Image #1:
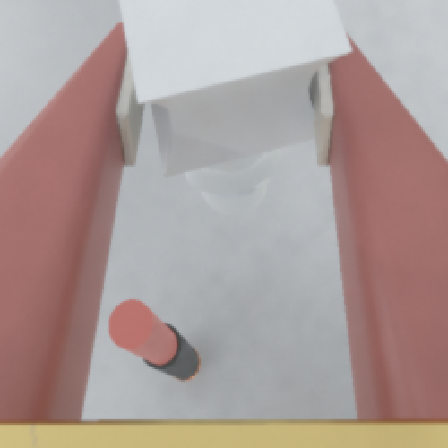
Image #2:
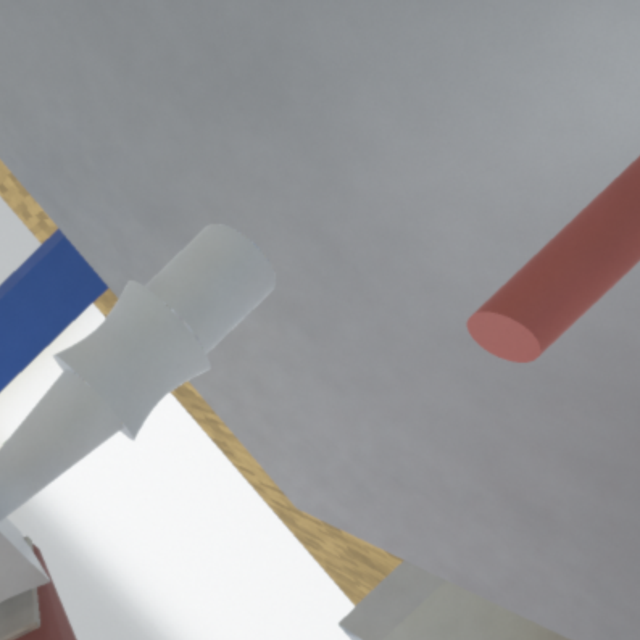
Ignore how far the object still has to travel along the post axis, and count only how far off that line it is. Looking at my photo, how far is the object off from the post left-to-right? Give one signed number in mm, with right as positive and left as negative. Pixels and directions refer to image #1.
+19.0 mm

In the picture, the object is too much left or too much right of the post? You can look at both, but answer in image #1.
Too much right

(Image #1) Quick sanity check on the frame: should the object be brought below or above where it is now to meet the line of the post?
Below

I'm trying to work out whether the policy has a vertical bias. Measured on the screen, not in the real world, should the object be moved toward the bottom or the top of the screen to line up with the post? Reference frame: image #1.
Bottom

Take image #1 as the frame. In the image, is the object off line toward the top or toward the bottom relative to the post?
Toward the top
